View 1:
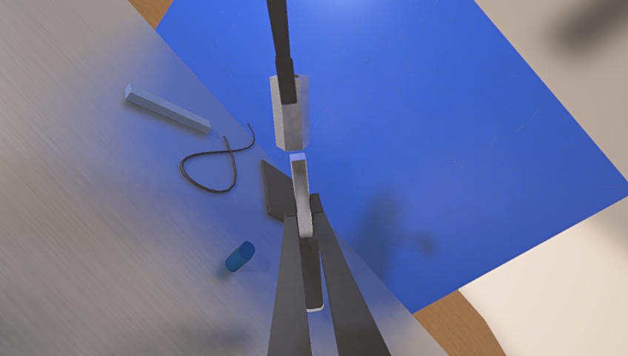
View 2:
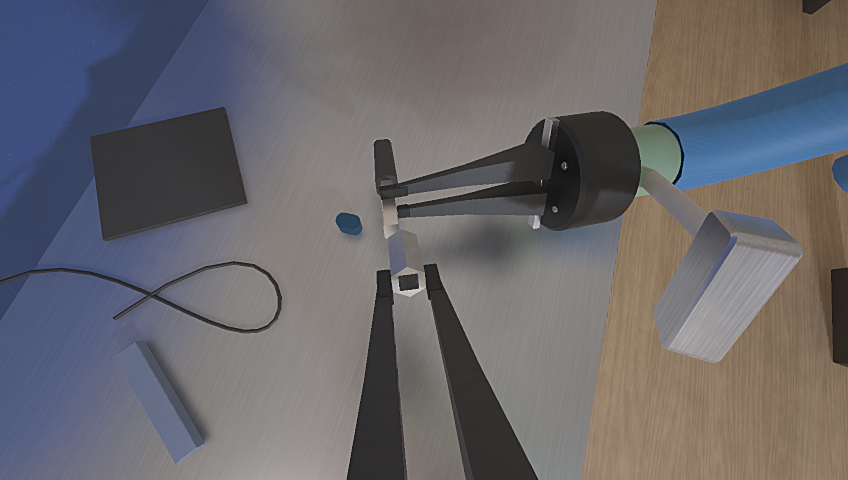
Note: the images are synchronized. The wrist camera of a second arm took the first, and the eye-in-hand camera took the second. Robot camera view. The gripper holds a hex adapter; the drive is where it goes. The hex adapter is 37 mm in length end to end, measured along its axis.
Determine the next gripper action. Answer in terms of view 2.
Tilt the hex adapter's rear end 3 degrees away from the camera, pivoting on its leading end. Shift the hex adapter 6 mm left and 2 mm toward the camera. Then slide it straight on.
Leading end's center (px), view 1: [293, 145]
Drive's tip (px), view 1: [297, 156]
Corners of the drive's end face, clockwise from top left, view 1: [289, 154], [304, 152], [306, 159], [290, 161]
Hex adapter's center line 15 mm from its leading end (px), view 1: [291, 119]
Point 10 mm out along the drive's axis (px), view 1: [296, 141]
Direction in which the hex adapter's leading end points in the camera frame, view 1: [0.02, 0.86, 0.51]
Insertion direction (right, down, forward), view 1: [0.07, 0.86, 0.51]
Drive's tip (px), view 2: [391, 231]
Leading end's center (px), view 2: [402, 242]
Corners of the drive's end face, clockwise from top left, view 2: [383, 225], [398, 223], [400, 236], [385, 238]
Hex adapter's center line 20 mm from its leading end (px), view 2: [405, 262]
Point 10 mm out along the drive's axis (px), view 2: [392, 240]
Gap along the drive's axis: 10 mm
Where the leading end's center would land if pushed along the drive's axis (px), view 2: [401, 232]
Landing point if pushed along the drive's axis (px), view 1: [295, 161]

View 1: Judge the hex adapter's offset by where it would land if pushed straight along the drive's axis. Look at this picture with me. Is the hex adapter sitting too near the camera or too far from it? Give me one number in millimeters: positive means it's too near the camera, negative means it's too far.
+6 mm
